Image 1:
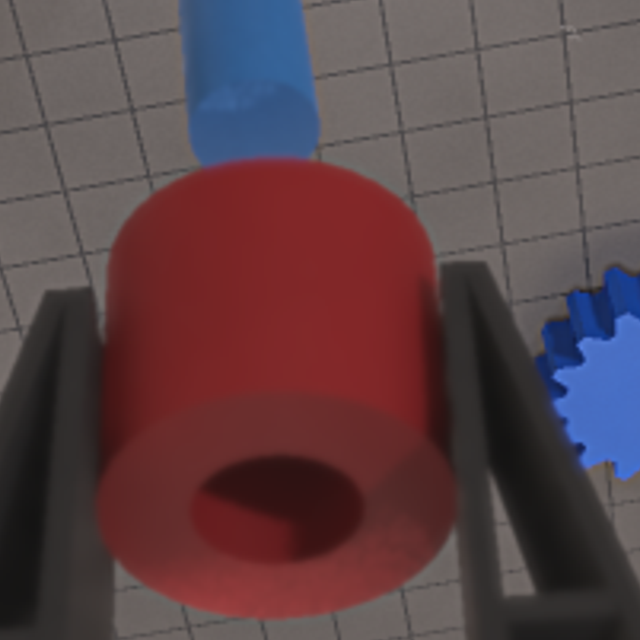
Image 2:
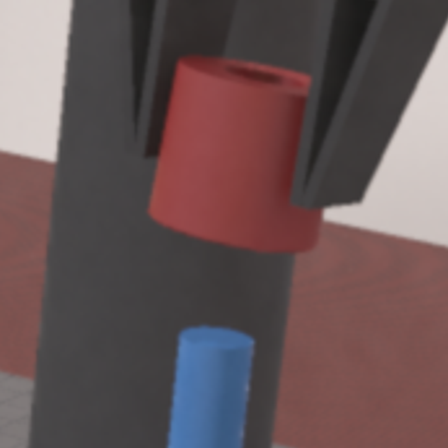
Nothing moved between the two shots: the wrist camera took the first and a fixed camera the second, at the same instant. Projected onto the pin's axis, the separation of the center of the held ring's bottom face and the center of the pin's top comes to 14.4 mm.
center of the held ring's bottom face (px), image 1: (271, 274)
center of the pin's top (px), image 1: (254, 131)
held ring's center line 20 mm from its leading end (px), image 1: (277, 506)
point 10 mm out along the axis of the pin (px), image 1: (265, 220)
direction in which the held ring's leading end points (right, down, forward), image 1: [-0.04, -0.68, 0.73]
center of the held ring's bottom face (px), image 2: (232, 229)
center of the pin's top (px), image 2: (216, 337)
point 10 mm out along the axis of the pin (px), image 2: (224, 263)
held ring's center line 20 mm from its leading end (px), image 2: (263, 79)
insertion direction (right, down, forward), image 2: [-0.10, 0.97, 0.21]
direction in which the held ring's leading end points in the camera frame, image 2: [-0.19, 0.96, 0.18]
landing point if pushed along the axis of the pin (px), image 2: (221, 336)
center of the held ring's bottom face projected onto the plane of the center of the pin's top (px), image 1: (256, 143)
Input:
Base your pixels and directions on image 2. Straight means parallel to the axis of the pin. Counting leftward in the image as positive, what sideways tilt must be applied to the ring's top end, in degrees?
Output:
5°
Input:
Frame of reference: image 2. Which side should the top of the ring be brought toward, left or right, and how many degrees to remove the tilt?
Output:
Left, 5°
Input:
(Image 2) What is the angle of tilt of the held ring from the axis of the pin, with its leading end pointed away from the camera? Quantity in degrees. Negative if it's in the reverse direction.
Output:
-2
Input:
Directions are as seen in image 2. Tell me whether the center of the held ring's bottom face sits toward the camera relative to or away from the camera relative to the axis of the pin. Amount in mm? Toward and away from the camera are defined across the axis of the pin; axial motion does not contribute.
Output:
away, 0.9 mm
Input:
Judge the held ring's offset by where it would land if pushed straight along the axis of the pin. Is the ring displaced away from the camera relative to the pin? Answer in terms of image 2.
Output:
Yes
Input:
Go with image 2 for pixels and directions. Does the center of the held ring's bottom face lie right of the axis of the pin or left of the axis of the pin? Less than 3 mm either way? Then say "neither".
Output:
neither
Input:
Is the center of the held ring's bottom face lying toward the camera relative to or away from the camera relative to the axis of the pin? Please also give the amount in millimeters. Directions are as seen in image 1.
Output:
away, 1.1 mm
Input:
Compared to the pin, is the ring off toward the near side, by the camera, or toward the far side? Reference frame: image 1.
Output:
Toward the far side, 1.1 mm.
